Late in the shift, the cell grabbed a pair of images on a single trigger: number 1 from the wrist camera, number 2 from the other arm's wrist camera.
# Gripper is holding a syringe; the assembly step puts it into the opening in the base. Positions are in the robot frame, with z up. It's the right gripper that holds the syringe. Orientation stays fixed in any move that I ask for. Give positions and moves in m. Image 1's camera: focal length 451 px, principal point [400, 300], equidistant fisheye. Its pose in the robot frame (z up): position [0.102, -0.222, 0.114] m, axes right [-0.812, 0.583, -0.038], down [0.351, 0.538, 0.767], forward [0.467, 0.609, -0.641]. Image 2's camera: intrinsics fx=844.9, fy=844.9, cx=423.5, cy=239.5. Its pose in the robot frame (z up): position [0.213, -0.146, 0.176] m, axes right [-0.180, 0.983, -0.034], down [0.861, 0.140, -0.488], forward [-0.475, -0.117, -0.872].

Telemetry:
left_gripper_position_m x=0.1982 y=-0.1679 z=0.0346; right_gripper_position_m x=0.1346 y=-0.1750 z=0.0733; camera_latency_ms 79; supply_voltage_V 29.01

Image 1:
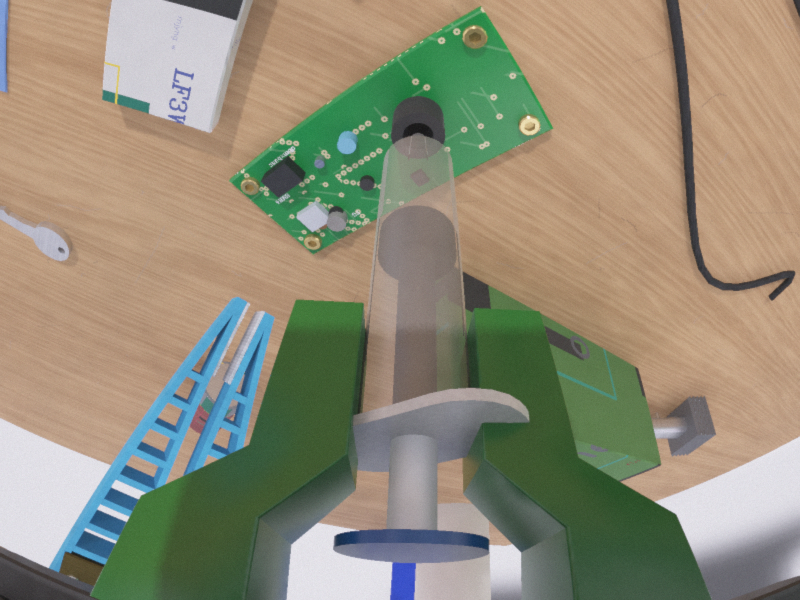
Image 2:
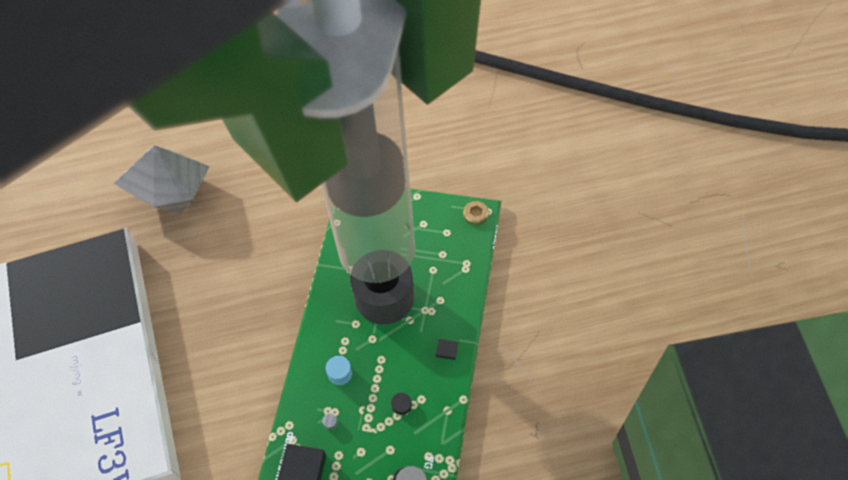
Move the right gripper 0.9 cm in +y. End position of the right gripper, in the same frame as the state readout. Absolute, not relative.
x=0.1346 y=-0.1660 z=0.0733
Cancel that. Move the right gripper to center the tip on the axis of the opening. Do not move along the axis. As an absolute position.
x=0.1345 y=-0.1751 z=0.0733
